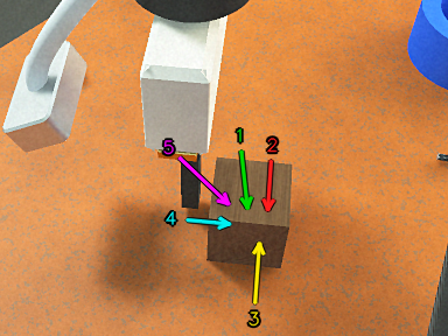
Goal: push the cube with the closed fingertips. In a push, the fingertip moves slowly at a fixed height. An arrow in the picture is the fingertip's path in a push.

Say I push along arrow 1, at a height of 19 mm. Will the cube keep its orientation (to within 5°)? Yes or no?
Yes
